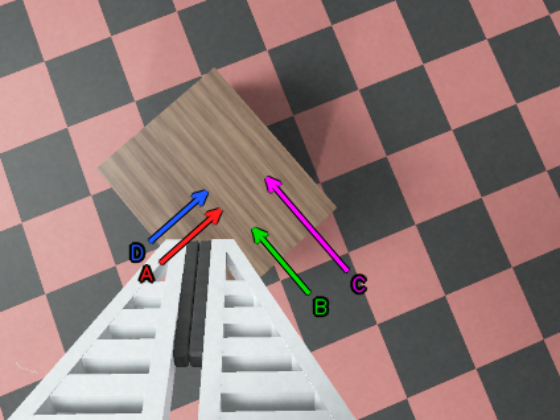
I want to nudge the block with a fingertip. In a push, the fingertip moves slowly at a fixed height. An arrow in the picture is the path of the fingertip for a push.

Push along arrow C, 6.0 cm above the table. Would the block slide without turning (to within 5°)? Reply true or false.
false
